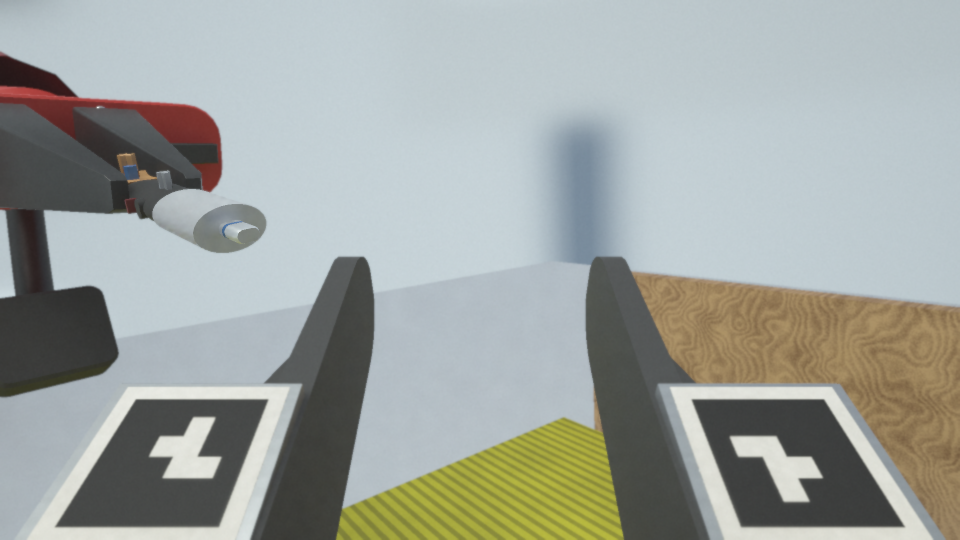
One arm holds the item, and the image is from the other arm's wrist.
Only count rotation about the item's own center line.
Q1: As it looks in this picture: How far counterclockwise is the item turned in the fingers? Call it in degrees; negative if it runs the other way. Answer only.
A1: 7
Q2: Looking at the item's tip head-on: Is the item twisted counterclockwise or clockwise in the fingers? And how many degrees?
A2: Counterclockwise, 7 degrees
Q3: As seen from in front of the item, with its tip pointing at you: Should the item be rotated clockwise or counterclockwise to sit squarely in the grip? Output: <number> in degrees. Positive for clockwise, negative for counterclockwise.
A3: 7
